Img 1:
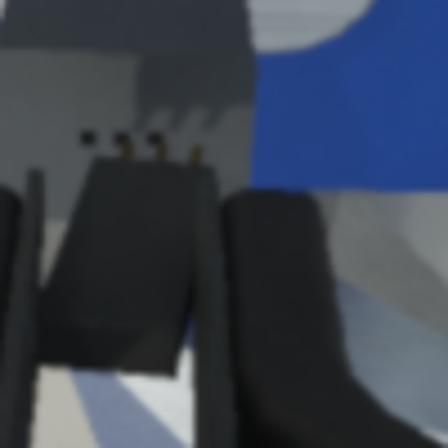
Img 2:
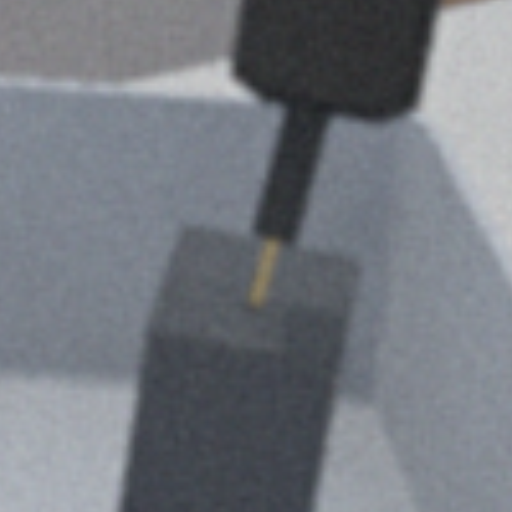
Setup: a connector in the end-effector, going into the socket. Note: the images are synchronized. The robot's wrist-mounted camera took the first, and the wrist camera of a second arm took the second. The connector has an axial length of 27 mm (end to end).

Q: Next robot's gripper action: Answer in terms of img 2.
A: Tilt the connector's back end 5° left and 7° closer to the camera, pivoting on its leading end. Shift the connector 3 mm farther from the camera. Then guide it straight in.
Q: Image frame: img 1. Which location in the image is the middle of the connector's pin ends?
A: (163, 147)
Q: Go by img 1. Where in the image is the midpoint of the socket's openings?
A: (121, 139)
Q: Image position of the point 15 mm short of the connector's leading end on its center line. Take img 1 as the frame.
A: (134, 246)
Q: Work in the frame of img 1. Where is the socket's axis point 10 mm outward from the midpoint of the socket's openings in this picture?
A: (118, 213)
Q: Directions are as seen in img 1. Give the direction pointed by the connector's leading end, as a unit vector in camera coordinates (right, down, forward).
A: [0.06, -0.26, 0.96]
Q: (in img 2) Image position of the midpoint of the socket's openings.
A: (256, 291)
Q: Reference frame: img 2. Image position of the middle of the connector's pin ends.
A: (259, 291)
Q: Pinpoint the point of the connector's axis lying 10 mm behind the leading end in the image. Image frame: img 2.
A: (292, 172)
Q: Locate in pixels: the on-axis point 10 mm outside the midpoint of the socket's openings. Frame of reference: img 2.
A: (276, 177)
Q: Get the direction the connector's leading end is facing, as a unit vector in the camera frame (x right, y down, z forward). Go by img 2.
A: [-0.20, 0.94, 0.28]
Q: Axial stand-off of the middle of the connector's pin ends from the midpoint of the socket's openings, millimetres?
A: 2 mm
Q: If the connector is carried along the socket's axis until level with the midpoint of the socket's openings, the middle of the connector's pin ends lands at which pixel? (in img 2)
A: (256, 309)
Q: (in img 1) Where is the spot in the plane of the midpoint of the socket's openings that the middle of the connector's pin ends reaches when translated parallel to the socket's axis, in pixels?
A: (163, 136)
